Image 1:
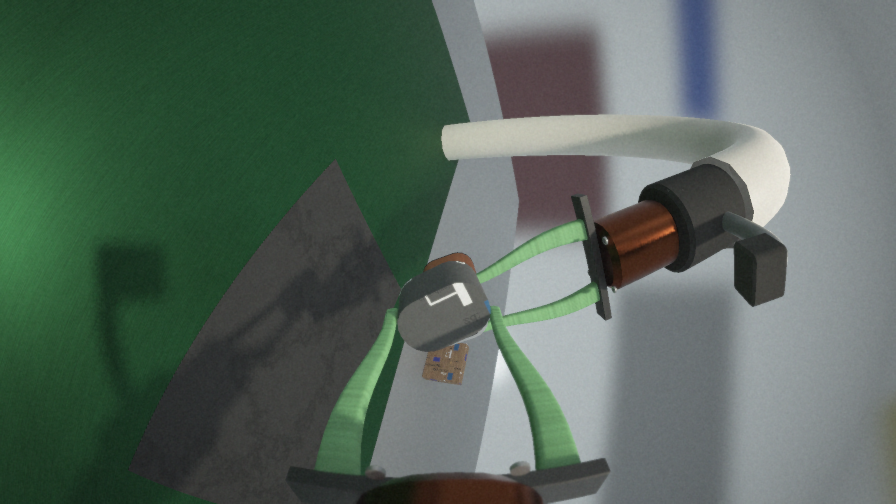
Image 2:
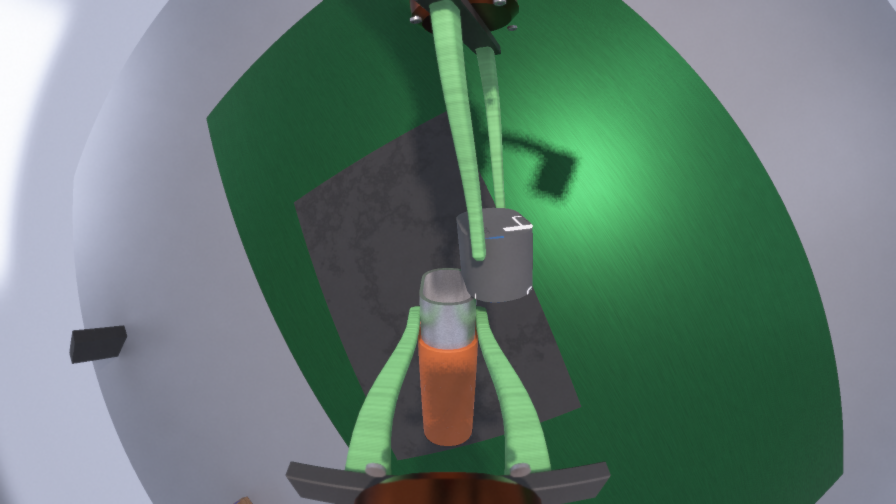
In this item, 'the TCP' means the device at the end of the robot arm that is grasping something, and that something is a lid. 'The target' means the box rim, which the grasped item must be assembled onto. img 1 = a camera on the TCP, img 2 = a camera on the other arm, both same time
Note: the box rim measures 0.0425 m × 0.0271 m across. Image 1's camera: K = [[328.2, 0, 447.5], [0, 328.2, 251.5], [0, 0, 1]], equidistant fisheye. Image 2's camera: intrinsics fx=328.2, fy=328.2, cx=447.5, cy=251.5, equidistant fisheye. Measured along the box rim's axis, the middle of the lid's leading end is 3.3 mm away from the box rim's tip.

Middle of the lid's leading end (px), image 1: [439, 292]
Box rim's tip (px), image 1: [453, 324]
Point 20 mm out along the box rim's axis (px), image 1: [454, 340]
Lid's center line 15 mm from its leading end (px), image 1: [441, 305]
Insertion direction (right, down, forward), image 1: [-0.02, -0.25, 0.97]
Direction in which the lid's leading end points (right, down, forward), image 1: [-0.10, -0.33, 0.94]
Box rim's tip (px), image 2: [447, 284]
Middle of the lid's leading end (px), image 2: [495, 278]
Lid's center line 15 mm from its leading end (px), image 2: [493, 250]
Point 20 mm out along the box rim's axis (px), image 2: [447, 246]
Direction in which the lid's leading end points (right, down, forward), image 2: [0.10, 0.92, 0.38]
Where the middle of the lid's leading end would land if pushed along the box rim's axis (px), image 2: [494, 284]
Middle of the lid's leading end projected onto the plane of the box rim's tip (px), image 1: [439, 290]

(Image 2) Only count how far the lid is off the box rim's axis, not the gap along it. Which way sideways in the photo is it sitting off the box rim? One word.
right

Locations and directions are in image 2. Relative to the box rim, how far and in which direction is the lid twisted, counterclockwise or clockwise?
It's twisted 6° counterclockwise.

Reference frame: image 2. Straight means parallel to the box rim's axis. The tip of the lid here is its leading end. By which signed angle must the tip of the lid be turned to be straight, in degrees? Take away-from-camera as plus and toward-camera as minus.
-3°

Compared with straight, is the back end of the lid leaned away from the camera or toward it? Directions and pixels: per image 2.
Toward the camera

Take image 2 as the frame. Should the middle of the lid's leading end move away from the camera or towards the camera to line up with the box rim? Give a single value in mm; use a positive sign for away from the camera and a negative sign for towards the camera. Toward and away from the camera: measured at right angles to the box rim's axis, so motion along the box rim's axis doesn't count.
-2

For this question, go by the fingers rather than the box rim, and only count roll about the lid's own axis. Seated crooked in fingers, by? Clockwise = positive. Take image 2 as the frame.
-25°

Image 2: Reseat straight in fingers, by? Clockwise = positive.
+25°
